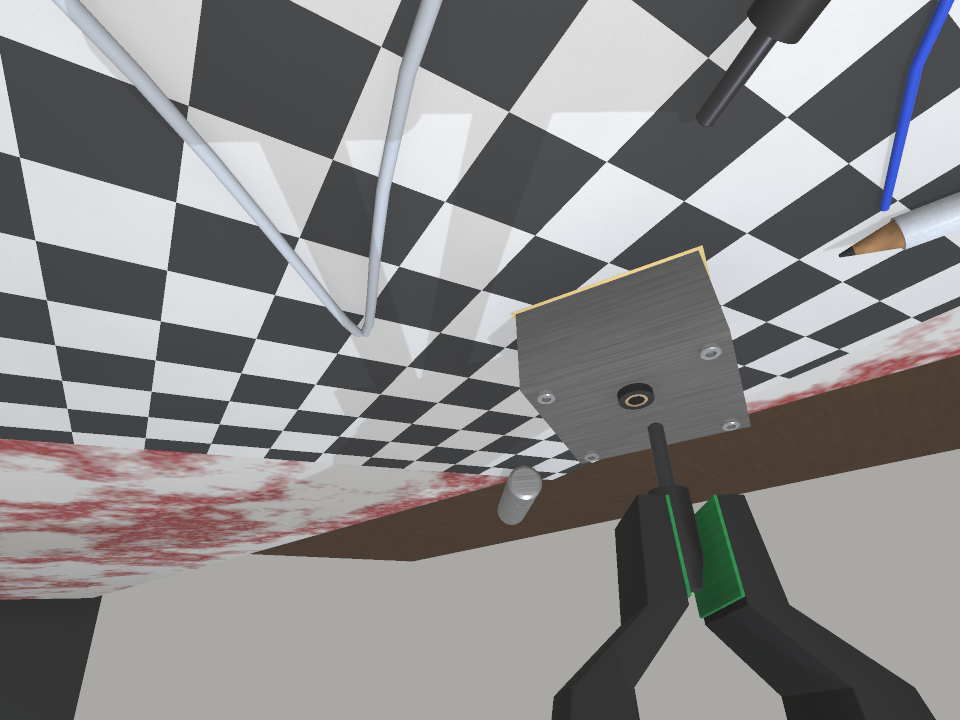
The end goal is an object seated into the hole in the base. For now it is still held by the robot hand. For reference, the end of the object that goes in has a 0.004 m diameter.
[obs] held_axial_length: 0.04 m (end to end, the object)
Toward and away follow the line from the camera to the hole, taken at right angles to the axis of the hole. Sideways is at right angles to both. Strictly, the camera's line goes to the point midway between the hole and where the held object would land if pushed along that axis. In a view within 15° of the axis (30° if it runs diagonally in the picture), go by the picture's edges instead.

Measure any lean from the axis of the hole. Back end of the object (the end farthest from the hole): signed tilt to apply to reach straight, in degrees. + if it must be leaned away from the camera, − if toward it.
-3°

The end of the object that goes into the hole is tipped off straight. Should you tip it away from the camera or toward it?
away

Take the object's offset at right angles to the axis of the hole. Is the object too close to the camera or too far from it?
Too close

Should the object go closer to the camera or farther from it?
Farther

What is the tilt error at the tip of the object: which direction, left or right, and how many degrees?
Right, 2°

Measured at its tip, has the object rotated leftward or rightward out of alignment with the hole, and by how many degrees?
Rightward, 2°

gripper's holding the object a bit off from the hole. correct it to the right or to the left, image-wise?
to the left

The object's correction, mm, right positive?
-3.2 mm
